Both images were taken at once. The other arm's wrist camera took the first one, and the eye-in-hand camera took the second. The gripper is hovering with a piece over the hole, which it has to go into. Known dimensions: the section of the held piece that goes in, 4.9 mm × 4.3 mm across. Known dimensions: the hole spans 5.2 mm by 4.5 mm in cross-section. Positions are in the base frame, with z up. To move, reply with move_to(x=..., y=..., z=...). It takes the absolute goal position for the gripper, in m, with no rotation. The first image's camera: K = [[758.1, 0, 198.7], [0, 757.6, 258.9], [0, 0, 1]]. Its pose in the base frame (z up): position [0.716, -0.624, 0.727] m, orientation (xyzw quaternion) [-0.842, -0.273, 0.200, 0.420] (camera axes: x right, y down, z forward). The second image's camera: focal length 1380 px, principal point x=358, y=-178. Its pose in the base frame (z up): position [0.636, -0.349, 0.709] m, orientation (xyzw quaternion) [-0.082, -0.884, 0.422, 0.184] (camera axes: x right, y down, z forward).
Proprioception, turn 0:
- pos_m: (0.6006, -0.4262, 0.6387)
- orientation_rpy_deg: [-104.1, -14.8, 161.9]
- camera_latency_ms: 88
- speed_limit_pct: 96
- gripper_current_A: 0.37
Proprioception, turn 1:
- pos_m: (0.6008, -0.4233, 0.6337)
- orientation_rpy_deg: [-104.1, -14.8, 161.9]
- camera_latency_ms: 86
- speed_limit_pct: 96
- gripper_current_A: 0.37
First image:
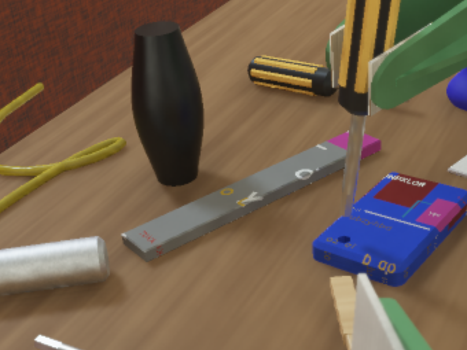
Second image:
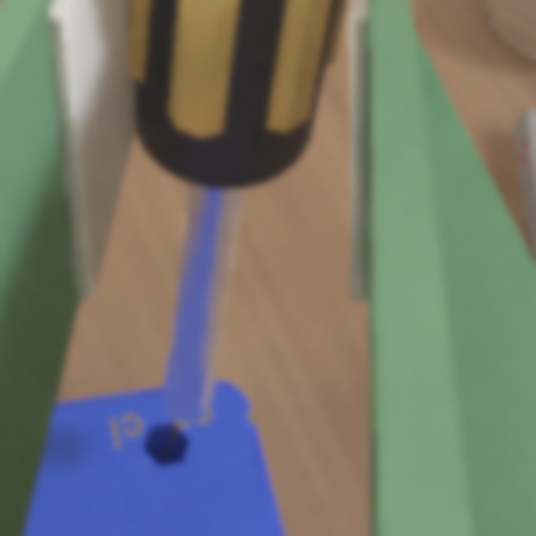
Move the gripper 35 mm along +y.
move_to(x=0.6008, y=-0.3883, z=0.6337)
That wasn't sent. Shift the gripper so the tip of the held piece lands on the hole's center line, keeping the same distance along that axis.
move_to(x=0.6009, y=-0.4244, z=0.6337)
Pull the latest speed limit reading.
96%
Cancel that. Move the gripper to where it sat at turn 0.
move_to(x=0.6006, y=-0.4262, z=0.6387)
